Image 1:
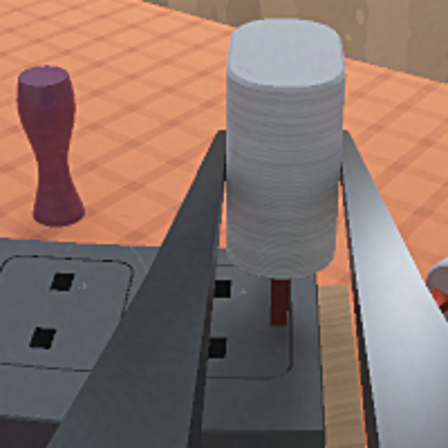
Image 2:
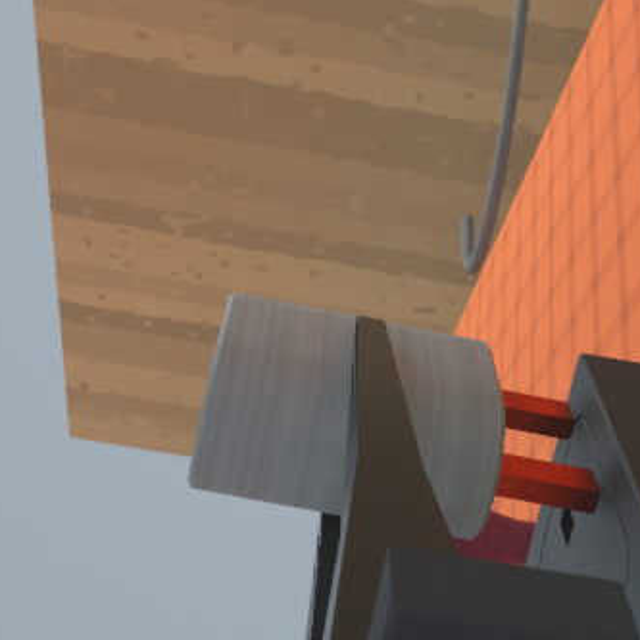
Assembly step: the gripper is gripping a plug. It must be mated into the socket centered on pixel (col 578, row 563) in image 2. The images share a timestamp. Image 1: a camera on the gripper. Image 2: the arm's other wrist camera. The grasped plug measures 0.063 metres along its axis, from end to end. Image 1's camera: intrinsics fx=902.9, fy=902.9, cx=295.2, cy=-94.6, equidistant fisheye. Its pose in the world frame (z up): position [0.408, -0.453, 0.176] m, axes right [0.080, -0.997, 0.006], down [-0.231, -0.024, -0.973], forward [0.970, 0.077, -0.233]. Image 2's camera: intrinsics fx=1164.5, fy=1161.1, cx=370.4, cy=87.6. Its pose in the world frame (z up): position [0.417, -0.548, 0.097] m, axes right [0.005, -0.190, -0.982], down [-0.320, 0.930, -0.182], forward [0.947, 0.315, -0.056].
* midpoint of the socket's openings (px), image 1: [217, 316]
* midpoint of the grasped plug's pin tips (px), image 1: [279, 290]
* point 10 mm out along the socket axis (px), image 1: [216, 283]
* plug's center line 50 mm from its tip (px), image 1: [284, 106]
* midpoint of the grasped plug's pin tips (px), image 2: [581, 454]
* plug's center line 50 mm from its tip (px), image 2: [289, 398]
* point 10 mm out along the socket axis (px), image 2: [519, 553]
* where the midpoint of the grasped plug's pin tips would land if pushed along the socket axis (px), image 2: [588, 455]
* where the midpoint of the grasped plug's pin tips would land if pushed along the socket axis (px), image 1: [279, 293]

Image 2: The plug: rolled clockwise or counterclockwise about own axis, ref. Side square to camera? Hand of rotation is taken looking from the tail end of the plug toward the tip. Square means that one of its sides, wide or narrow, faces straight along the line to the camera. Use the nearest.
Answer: clockwise

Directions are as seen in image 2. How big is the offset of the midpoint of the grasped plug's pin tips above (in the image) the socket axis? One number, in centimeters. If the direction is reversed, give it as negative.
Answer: 1.7

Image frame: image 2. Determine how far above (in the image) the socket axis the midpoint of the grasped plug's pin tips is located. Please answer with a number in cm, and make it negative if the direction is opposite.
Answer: 1.7

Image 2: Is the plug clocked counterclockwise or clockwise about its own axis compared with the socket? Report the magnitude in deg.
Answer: 0°

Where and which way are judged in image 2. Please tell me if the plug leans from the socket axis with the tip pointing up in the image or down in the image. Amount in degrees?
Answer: down, 1°
